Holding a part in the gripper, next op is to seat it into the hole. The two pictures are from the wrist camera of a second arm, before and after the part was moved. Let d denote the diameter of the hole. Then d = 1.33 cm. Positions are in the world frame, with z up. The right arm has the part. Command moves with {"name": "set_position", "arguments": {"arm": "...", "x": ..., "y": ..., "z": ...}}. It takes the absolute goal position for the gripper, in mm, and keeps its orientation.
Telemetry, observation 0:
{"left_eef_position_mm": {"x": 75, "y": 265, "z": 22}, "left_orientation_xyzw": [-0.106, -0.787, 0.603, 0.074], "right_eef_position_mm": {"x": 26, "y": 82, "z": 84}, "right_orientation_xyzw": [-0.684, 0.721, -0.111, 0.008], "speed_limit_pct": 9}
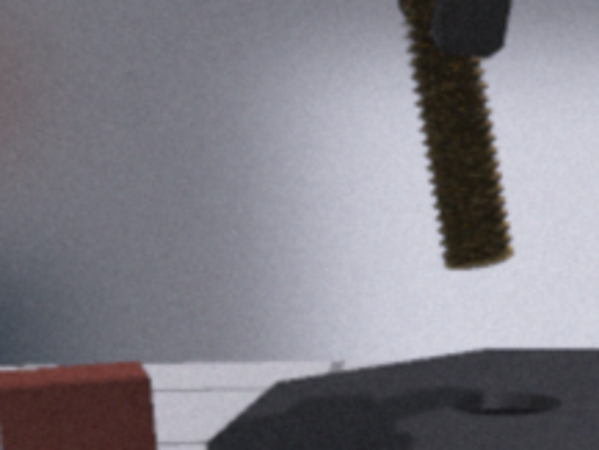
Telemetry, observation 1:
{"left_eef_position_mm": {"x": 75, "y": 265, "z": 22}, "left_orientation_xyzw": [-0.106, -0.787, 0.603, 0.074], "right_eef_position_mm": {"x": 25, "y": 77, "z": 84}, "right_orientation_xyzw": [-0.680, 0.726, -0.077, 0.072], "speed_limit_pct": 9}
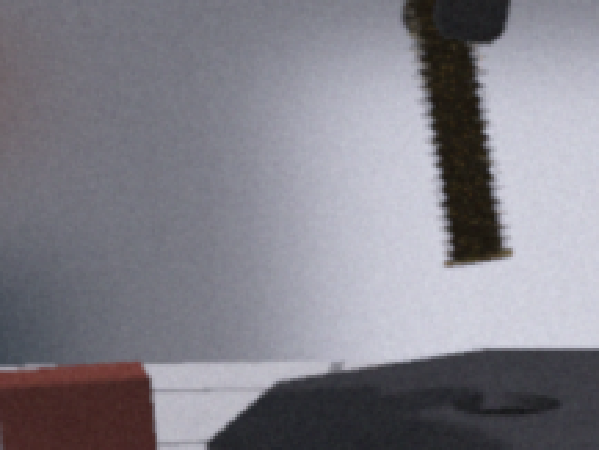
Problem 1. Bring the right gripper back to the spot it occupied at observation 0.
{"name": "set_position", "arguments": {"arm": "right", "x": 26, "y": 82, "z": 84}}
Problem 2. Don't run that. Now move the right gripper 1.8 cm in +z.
{"name": "set_position", "arguments": {"arm": "right", "x": 25, "y": 77, "z": 102}}
